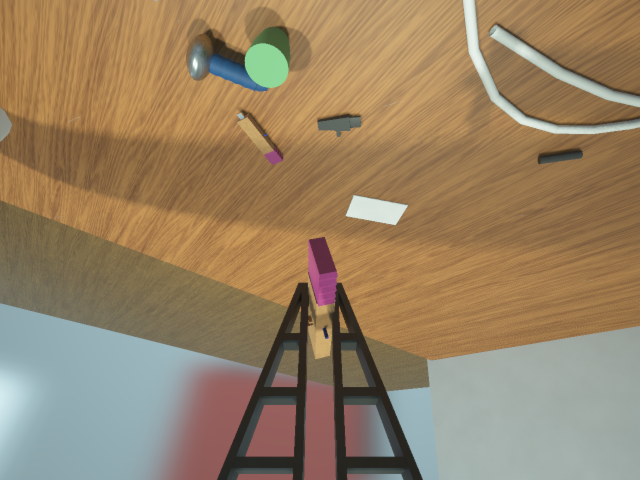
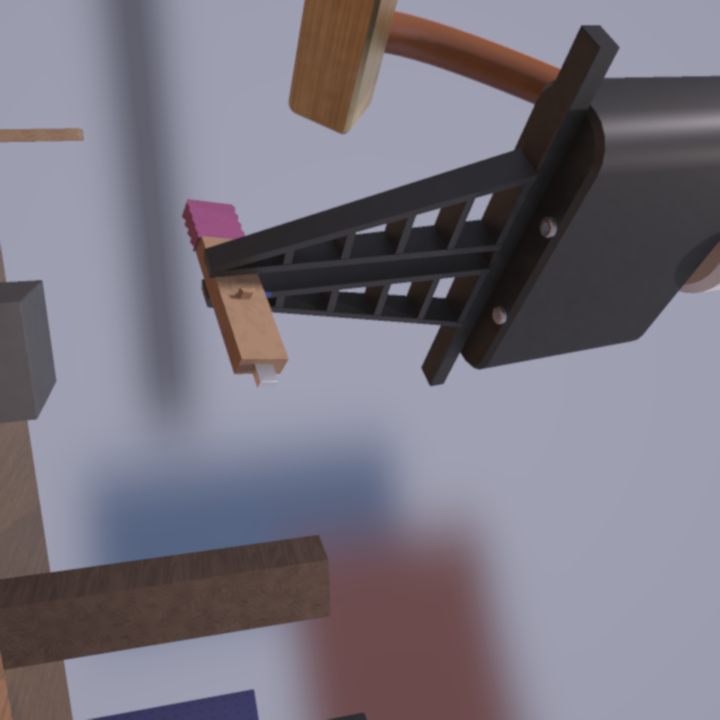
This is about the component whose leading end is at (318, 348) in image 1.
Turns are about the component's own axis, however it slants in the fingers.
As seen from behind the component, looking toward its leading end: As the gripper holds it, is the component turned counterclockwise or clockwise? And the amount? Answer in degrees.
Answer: 14° counterclockwise
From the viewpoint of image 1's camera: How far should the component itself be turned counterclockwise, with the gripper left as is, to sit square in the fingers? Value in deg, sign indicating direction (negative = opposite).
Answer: -14
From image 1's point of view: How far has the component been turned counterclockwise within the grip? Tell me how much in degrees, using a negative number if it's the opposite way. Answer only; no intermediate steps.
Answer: +14
